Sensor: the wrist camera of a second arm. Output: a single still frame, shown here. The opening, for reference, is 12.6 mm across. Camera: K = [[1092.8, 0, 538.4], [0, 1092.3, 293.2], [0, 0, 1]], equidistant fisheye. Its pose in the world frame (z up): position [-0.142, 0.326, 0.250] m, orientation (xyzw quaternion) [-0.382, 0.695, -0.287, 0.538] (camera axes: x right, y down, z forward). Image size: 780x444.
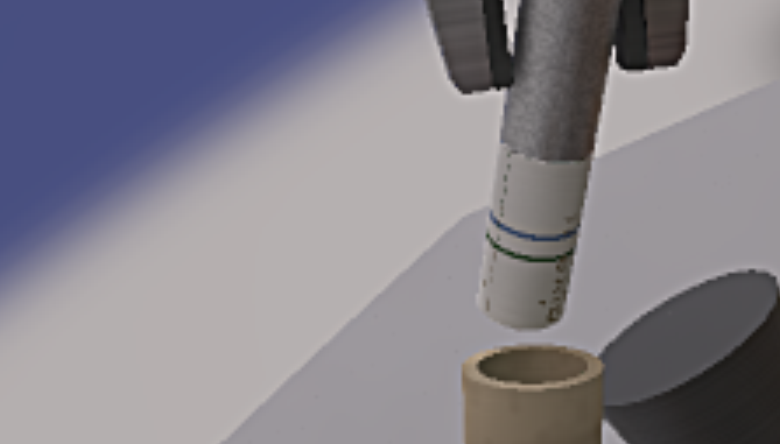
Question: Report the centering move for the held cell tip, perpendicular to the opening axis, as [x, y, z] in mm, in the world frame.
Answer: [-10.3, 0.1, -0.3]
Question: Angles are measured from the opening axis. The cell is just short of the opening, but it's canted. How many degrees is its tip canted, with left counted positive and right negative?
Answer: +8°
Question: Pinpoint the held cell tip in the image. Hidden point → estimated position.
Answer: (520, 307)
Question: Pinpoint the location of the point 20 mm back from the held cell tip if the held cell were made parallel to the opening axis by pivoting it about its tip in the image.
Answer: (518, 142)
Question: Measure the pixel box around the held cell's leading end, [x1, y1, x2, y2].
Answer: [479, 285, 561, 331]
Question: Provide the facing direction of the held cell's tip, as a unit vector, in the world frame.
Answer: [0.35, 0.58, -0.74]
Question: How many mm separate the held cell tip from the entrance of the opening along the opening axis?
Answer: 3.9 mm
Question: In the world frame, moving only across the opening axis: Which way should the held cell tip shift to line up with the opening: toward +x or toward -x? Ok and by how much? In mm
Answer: 10.3 mm -x
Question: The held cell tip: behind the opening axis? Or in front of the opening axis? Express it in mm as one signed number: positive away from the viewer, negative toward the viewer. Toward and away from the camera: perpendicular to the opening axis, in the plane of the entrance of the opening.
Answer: 10.3
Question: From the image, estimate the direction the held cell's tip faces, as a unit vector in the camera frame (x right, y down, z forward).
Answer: [-0.14, 0.83, 0.53]
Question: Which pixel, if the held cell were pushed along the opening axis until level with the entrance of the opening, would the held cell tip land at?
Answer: (520, 338)
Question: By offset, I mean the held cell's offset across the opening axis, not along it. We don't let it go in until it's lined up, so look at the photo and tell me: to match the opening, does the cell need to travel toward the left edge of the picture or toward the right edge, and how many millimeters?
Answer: Toward the right edge, 1.3 mm
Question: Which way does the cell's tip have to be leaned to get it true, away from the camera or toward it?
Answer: Toward
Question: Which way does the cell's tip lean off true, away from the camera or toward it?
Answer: Away
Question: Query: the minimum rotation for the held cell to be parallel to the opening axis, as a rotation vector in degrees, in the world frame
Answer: [-6, 16, 10]
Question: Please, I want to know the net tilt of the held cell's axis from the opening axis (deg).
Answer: 20
